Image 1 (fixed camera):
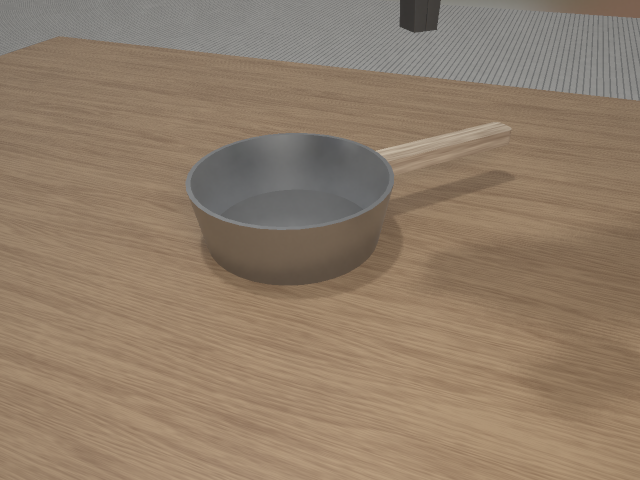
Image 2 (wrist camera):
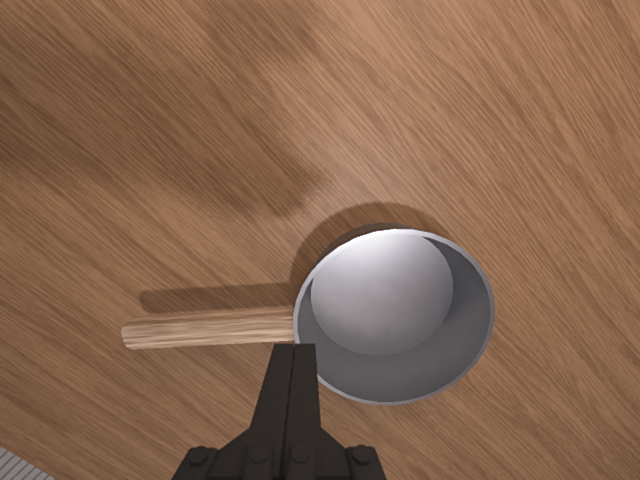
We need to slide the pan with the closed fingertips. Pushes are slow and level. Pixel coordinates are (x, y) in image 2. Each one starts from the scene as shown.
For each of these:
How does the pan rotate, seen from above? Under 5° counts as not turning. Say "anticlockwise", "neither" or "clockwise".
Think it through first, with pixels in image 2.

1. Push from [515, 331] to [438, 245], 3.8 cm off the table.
Center of mass: [374, 304]
Looking along the push, its line passes 7.3 cm right of the center of mass.
Pushing on the right turns it counterclockwise.
Answer: anticlockwise

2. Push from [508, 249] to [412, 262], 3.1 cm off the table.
Center of mass: [374, 304]
Looking along the push, its line passes 4.0 cm right of the center of mass.
Pushing on the right turns it counterclockwise.
Answer: anticlockwise

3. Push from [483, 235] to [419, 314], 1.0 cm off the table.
Center of mass: [374, 304]
Looking along the push, its line passes 4.5 cm left of the center of mass.
Pushing on the left turns it clockwise.
Answer: clockwise

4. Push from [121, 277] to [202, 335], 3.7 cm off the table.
Center of mass: [374, 304]
Looking along the push, its line passes 11.2 cm right of the center of mass.
Pushing on the right turns it counterclockwise.
Answer: anticlockwise
